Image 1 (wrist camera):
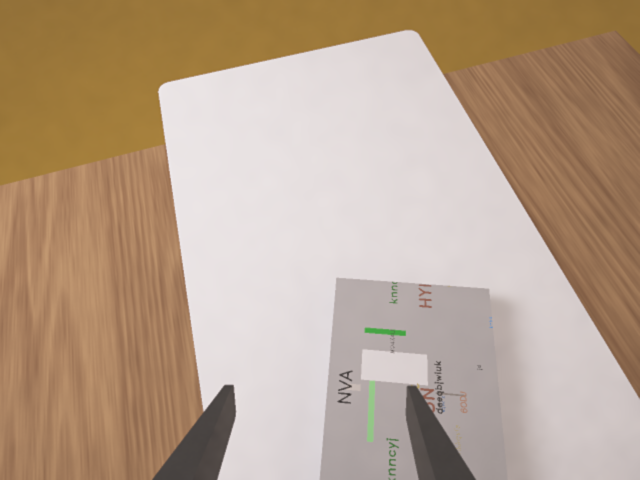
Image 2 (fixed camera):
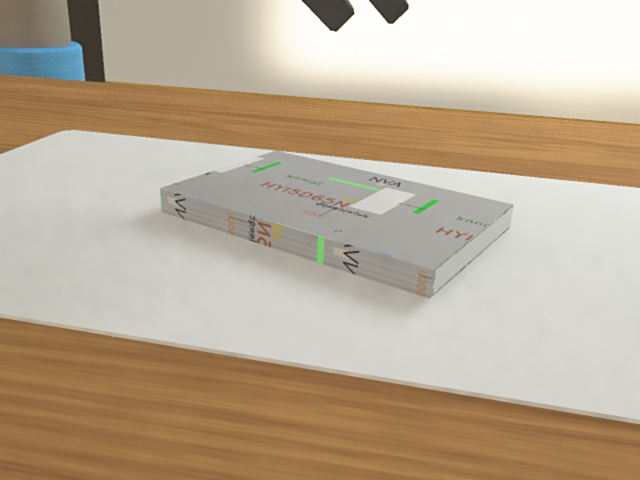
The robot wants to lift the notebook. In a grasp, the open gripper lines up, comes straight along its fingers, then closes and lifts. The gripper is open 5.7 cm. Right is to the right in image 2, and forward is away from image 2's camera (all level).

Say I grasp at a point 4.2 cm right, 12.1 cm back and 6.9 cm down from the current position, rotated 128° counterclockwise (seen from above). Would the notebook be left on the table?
Yes
